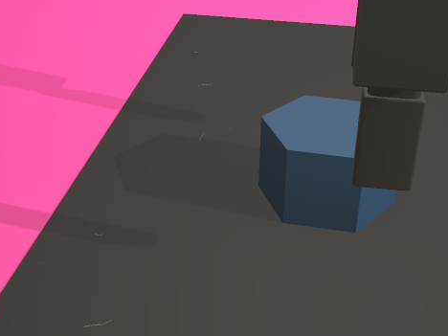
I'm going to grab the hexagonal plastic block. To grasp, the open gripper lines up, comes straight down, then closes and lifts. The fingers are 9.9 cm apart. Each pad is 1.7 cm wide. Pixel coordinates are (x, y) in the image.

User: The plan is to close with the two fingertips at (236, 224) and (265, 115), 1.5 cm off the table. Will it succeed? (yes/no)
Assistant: no
